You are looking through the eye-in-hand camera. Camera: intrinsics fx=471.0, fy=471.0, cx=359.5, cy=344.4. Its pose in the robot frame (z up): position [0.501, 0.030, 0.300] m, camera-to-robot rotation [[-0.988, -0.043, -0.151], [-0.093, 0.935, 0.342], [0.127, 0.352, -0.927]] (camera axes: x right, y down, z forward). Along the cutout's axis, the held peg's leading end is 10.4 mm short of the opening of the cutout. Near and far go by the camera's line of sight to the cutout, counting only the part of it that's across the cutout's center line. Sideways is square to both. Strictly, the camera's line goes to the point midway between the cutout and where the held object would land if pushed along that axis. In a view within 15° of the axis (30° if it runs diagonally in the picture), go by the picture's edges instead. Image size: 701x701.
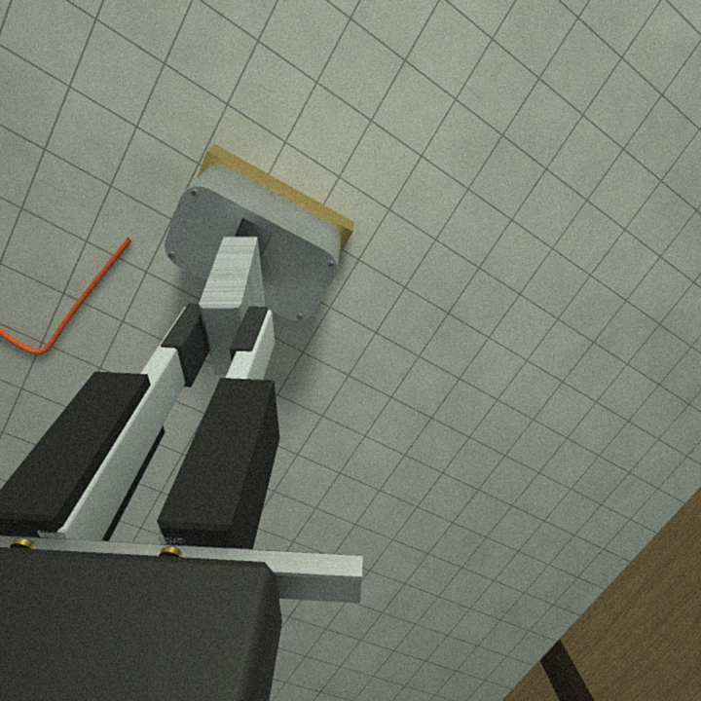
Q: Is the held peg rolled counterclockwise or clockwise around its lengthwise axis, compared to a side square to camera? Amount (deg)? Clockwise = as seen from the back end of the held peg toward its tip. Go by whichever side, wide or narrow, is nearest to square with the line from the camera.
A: Counterclockwise, 19 degrees
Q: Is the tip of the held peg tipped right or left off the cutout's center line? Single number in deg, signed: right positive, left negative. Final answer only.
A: -6
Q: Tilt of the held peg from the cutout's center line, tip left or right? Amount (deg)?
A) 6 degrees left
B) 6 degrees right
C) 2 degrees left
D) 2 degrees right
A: A
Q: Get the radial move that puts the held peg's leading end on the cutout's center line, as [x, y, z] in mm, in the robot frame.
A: [3.1, -2.9, 0.4]
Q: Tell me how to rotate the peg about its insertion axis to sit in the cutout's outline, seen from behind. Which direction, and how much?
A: Clockwise, 28 degrees
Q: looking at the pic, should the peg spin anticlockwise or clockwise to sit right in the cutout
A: clockwise
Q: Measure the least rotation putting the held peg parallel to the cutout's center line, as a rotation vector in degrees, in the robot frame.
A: [2, 5, -2]
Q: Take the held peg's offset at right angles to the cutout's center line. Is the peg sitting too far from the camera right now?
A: Yes
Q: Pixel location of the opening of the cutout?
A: (243, 255)
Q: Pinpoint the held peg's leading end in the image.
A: (245, 269)
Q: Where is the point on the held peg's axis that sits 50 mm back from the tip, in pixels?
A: (230, 327)
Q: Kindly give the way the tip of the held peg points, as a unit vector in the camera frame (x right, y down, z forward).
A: [-0.06, -0.63, 0.78]
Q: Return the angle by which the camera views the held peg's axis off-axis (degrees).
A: 31 degrees
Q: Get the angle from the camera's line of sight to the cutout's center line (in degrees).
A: 29 degrees
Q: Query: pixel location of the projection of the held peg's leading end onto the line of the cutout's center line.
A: (239, 264)
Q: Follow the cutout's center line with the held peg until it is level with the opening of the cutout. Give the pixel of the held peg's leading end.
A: (249, 260)
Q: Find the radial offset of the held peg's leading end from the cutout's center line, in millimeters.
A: 4.2 mm
